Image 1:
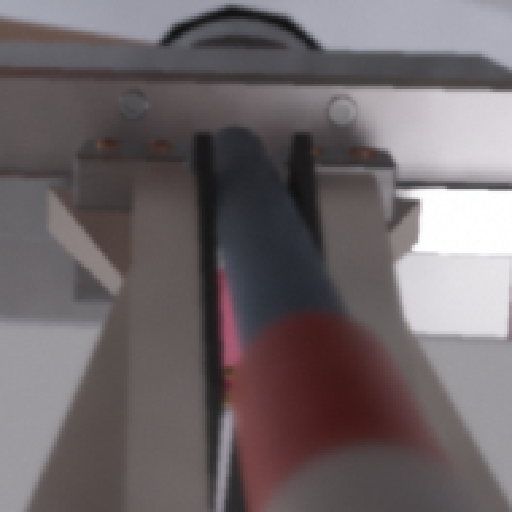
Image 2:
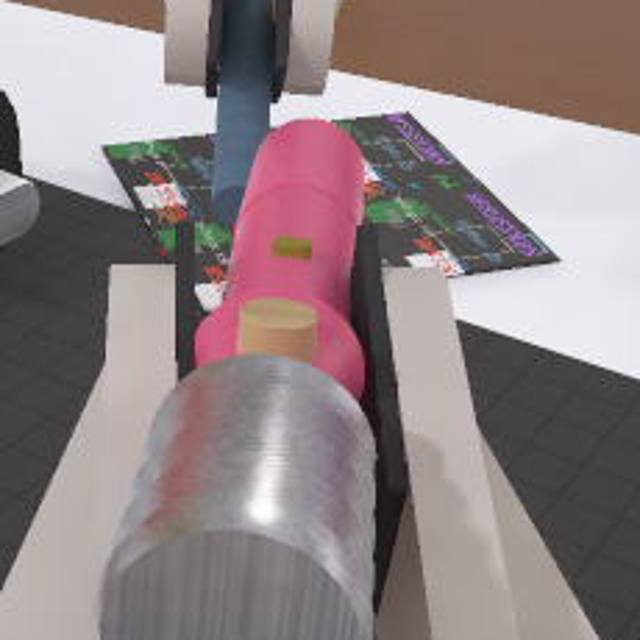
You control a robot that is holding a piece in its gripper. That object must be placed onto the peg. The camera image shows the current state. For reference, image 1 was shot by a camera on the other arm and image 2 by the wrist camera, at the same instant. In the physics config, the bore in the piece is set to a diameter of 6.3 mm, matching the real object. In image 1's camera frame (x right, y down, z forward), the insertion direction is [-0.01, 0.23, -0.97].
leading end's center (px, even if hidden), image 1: [295, 256]
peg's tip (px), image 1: [234, 158]
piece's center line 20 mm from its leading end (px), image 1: [260, 299]
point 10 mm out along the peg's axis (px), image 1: [229, 141]
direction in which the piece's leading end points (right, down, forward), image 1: [0.08, -0.23, -0.97]
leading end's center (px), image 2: [309, 171]
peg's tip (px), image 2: [239, 206]
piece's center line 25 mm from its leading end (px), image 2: [294, 258]
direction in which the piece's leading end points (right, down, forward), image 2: [0.10, -0.41, 0.91]
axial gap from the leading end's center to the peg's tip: 4.9 mm
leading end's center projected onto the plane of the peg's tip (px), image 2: [309, 136]
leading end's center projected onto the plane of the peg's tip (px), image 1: [300, 268]
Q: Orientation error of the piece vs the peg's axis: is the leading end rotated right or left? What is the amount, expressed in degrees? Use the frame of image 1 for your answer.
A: 5 deg right
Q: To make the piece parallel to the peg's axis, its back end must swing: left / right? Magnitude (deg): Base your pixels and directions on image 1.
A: 5 deg right
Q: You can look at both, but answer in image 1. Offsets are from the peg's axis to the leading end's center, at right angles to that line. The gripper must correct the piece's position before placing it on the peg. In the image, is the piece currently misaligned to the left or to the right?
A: To the right
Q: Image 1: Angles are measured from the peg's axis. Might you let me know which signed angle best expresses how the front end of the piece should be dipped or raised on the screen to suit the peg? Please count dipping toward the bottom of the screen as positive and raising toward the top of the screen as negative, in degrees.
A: +27°
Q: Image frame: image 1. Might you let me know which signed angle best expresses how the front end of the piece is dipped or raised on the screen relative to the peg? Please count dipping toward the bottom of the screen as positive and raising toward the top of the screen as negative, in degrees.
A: -27°
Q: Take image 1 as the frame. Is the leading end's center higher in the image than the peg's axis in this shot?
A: no
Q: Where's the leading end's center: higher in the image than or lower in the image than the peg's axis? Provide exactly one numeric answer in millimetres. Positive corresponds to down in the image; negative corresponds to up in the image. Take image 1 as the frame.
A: 10.2
